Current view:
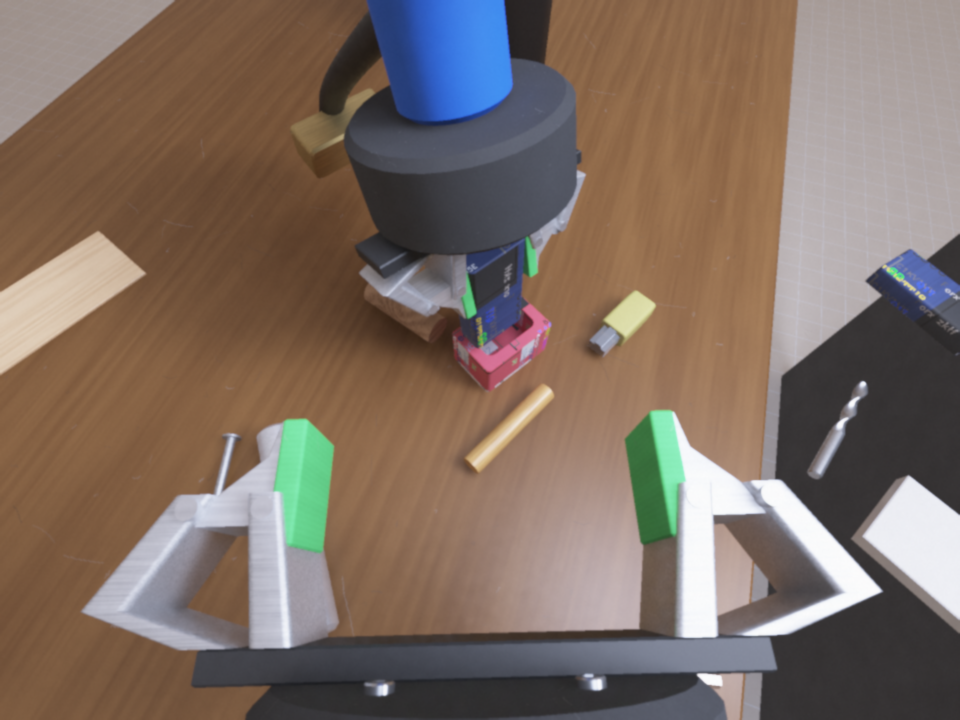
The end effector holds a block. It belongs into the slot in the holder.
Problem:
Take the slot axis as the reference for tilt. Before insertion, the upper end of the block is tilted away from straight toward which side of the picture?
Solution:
Left
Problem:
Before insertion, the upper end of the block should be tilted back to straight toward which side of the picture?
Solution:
Right
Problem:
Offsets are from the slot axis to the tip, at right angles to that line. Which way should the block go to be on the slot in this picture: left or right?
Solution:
right
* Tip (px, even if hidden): (491, 324)
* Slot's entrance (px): (502, 328)
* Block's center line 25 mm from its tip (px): (490, 299)
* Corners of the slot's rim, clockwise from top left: (466, 334), (513, 301), (536, 323), (489, 358)
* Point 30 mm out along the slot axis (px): (505, 297)
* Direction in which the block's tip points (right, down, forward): [0.04, 0.46, 0.89]
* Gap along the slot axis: 2.9 mm
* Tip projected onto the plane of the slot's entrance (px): (490, 327)
